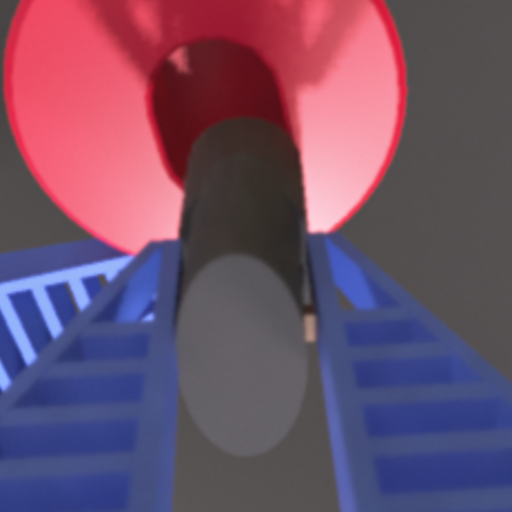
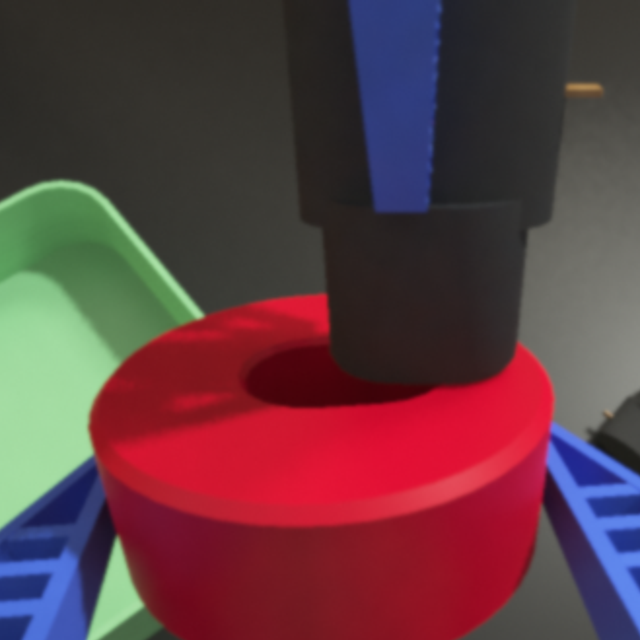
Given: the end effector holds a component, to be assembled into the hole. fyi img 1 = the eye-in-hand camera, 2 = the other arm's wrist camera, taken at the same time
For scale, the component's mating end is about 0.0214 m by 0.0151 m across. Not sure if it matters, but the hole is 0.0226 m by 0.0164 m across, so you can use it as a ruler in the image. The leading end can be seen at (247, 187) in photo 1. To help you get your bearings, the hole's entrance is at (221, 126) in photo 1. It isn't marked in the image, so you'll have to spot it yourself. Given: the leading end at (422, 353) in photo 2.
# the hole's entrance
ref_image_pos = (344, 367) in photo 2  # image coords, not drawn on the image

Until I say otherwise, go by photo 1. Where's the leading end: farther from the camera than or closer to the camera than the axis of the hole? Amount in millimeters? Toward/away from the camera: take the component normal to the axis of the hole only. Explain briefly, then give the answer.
Photo 1: leading end at (247, 187), hole at (221, 126)
Photo 2: leading end at (422, 353), hole at (344, 367)
Let g be the gap along the axis, d the offset away from photo 1's camera, and s the offset to the right in photo 1
s ≈ 3.4 mm
In photo 1 it looks 7.8 mm out along the axis: 0.41 g + 0.91 d - 0.04 s = 7.8
In photo 2 it looks 1.2 mm out along the axis: 0.9 g - 0.09 d + 0.44 s = 1.2
Solving: g = 0.5 mm, d = 8.5 mm
Answer: 8.5 mm farther
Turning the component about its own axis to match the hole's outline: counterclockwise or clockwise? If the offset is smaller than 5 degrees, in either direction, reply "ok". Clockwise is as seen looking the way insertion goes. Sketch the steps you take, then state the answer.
Across its leading end, its midline runs from (193, 188) to (300, 185)
Matched to the hole, that would run from (194, 196) to (299, 177)
So it's rolled about 10° clockwise
Answer: Counterclockwise
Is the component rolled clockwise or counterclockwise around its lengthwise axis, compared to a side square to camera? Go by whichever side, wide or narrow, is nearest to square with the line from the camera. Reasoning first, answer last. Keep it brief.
Across its leading end, its midline runs from (193, 188) to (300, 185)
Square to the camera, that would run from (193, 185) to (300, 188)
So it's rolled about 4° counterclockwise
Answer: Counterclockwise
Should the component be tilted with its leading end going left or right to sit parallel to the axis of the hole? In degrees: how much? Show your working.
Leading end at (247, 187)
30 mm back along its center line: (243, 326)
If it were straight, that would be at (249, 324)
The difference has a component of 6.0 px left
At about 9.64 px/mm, that's 6.0 / 9.64 = 0.6 mm
Its tail end leans asin(0.6 / 30) = 1° that way, so its leading end points right
Answer: 1 degree left
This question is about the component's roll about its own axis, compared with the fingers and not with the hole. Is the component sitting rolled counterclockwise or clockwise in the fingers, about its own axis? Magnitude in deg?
0 degrees
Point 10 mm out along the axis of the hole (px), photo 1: (219, 161)
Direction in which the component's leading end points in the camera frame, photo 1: [-0.03, -0.56, 0.83]
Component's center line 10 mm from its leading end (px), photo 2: (423, 269)
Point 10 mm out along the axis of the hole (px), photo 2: (340, 282)
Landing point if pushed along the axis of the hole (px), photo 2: (422, 357)
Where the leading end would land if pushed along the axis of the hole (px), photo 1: (247, 185)
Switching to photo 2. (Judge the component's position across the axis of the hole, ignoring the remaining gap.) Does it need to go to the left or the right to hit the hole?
left
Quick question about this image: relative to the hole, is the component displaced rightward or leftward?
It's displaced rightward.
